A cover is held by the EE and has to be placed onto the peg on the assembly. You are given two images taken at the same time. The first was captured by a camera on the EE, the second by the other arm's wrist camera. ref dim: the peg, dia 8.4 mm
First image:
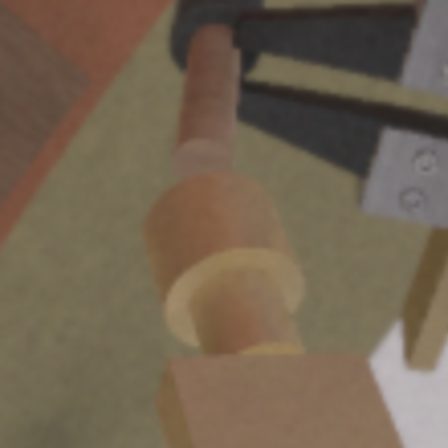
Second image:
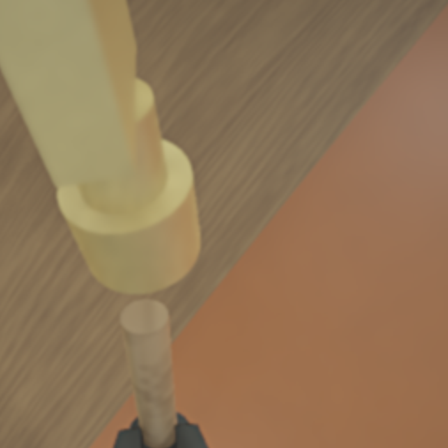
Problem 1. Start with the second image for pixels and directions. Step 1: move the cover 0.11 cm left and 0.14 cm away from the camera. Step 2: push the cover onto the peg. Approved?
Not yet. Swing the cover's rear end 6° right and 16° away from the camera, pivoting on its leading end. Then make that move, and push it straight on.
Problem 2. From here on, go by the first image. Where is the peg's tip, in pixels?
[202, 164]
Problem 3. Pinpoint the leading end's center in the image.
[208, 222]
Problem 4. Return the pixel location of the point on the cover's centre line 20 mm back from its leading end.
[246, 334]
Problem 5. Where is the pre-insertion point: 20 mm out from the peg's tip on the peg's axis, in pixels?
[194, 246]
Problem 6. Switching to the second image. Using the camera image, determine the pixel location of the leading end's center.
[142, 245]
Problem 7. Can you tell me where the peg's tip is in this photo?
[144, 316]
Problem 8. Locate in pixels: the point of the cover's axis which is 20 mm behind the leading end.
[113, 148]
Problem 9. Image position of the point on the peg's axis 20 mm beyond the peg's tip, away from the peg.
[131, 219]
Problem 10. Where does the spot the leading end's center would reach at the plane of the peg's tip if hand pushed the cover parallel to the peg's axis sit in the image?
[151, 320]
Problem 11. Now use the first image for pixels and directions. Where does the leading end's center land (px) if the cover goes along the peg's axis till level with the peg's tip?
[213, 158]
